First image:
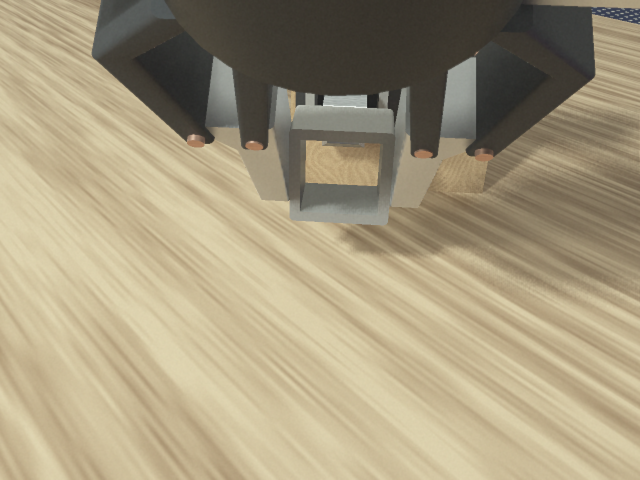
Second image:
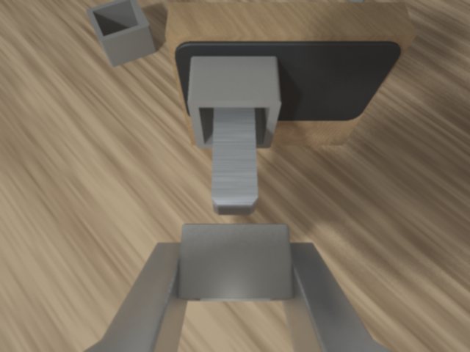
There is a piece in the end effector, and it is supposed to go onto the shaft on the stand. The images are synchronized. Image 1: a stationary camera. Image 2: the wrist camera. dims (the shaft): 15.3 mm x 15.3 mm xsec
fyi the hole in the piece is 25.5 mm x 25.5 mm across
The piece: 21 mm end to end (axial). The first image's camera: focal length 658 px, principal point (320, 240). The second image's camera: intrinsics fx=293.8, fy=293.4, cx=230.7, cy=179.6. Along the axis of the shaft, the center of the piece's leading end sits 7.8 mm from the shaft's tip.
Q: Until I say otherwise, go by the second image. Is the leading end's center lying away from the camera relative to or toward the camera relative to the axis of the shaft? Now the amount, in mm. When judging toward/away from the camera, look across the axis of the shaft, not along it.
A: Away, 5.0 mm
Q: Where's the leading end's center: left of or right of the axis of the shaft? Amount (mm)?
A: Right, 0.1 mm
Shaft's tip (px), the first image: (343, 129)
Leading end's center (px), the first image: (342, 151)
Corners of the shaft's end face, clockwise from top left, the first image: (328, 113), (360, 114), (358, 144), (327, 143)
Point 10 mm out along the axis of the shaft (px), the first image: (342, 140)
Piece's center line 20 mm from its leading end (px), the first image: (340, 177)
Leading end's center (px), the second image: (234, 236)
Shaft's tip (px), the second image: (234, 210)
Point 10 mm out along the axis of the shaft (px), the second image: (234, 239)
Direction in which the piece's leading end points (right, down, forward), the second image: [0.00, -0.91, 0.41]
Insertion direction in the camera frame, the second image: [0.00, -0.91, 0.41]
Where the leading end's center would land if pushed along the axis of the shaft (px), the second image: (234, 214)
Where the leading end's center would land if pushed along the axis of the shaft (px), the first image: (343, 142)
